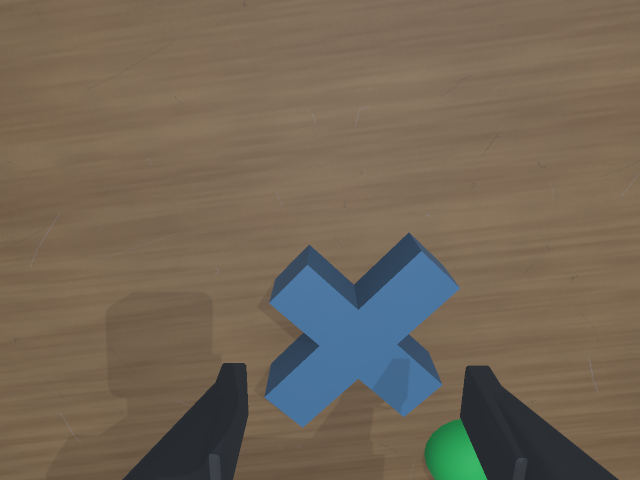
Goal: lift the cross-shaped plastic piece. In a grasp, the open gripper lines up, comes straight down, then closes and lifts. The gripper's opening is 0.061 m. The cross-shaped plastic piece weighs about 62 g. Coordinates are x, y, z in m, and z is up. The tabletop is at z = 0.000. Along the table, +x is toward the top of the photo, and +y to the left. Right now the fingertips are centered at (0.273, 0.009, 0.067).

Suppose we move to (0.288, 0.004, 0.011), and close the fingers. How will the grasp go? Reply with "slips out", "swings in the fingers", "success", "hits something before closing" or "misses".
hits something before closing

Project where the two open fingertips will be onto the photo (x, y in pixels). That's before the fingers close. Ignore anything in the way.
(280, 270) and (435, 272)

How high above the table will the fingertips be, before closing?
0.011 m

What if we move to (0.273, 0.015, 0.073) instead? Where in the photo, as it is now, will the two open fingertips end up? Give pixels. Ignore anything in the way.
(220, 403) and (445, 406)

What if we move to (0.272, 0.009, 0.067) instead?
(248, 392) and (461, 394)

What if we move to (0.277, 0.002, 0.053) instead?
(276, 350) and (472, 352)

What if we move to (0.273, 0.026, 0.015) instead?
(224, 308) and (378, 310)
